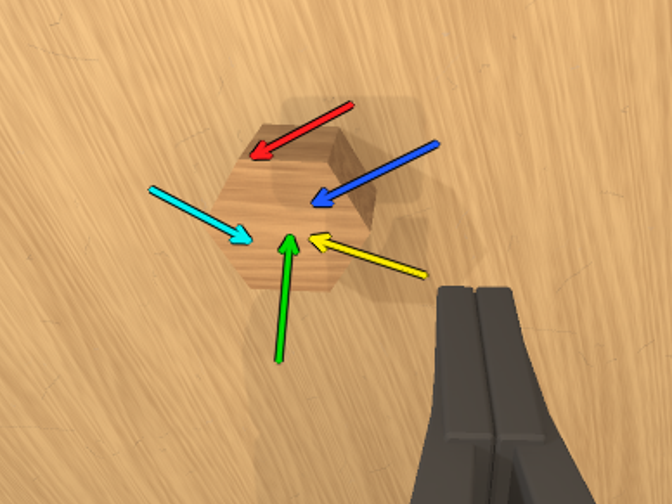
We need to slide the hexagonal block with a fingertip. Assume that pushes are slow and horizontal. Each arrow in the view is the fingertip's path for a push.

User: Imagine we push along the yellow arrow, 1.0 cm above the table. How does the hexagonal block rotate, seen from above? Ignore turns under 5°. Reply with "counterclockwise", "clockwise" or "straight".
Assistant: clockwise

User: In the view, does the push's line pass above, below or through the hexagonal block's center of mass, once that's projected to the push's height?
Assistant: Below it

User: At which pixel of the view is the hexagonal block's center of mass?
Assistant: [295, 206]

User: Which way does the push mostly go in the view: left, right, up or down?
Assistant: left

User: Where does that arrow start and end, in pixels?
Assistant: From [424, 275] to [312, 238]
